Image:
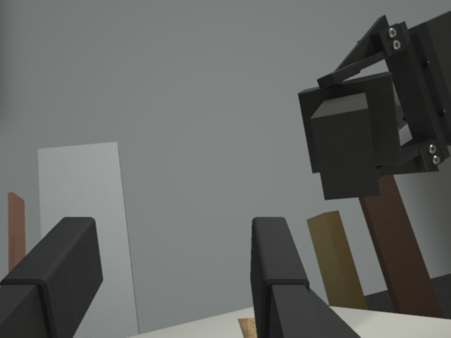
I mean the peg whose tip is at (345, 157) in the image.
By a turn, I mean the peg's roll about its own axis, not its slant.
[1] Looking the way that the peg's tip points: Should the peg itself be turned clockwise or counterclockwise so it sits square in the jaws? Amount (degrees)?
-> 11 deg clockwise
